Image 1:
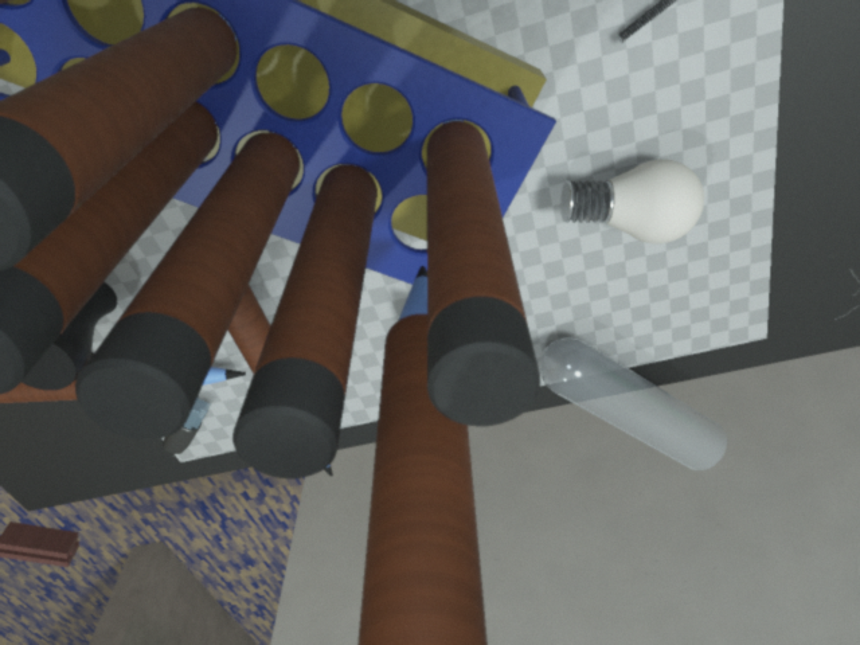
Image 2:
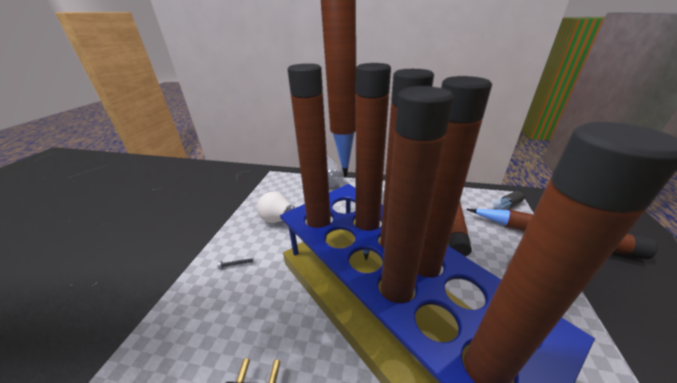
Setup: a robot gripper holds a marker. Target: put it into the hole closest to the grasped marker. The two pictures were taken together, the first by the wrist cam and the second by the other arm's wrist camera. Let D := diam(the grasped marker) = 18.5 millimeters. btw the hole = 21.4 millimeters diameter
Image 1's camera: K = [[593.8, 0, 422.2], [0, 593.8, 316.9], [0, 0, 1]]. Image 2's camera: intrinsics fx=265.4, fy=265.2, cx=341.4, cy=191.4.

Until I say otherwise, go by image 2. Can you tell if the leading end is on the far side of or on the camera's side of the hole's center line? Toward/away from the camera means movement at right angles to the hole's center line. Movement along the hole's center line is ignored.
Far side
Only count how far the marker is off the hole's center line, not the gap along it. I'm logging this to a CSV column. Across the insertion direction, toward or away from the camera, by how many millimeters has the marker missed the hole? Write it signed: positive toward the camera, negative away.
-1
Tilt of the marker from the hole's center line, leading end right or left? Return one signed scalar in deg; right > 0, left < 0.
1
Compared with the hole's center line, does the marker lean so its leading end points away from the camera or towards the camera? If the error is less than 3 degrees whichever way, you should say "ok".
ok
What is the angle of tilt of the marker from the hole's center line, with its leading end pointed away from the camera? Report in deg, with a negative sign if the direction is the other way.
2
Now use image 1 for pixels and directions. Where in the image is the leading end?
(422, 268)
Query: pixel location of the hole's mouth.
(423, 226)
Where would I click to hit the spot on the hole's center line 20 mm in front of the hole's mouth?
(422, 256)
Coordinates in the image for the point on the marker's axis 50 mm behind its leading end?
(422, 375)
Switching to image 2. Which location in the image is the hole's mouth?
(345, 204)
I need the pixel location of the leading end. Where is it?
(345, 177)
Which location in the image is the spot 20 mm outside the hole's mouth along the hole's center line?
(344, 183)
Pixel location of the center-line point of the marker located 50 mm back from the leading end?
(342, 112)
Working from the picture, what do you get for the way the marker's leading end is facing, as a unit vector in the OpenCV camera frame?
[0.04, 0.81, 0.58]
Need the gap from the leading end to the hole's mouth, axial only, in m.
0.025 m
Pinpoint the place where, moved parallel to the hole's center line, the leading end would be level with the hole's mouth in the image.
(346, 203)
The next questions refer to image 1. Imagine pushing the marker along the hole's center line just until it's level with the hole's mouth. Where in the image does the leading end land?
(422, 229)
